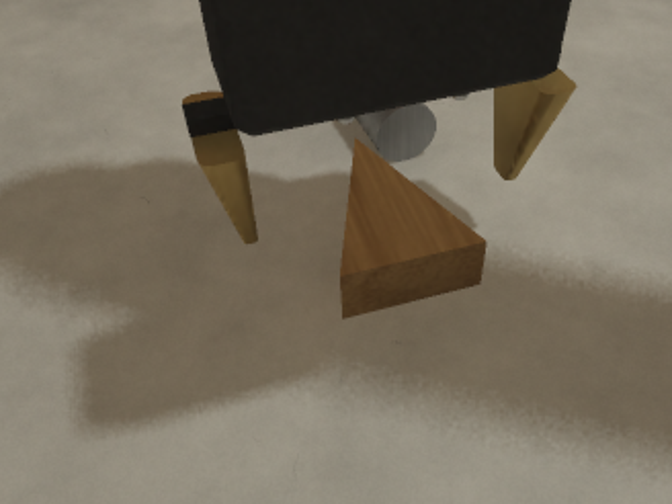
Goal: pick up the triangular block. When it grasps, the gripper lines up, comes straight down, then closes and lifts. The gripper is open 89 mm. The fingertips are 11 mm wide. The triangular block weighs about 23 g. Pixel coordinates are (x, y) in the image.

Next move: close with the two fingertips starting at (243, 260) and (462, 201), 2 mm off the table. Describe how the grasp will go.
It's held firmly, and lifts cleanly.
